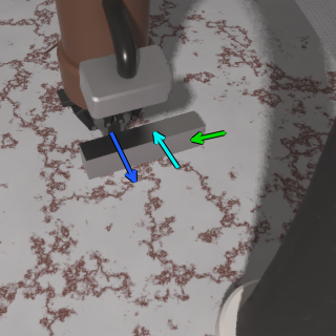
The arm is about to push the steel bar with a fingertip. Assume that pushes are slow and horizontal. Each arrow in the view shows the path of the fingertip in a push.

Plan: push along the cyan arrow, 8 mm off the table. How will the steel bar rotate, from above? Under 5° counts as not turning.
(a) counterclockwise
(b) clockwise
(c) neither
a
